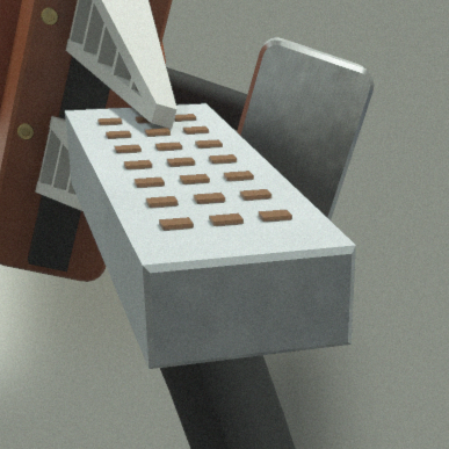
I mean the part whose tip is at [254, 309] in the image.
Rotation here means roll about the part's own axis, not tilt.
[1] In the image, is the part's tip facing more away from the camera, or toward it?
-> toward
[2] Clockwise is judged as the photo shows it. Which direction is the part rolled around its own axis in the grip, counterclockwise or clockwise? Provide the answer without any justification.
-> counterclockwise
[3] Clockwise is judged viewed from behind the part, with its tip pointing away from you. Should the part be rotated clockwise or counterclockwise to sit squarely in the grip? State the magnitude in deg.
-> counterclockwise, 18°
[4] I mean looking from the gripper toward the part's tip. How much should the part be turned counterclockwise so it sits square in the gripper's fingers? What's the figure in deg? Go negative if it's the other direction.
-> 18
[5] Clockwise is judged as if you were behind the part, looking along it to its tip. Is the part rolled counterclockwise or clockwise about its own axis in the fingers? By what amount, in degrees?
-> clockwise, 18°
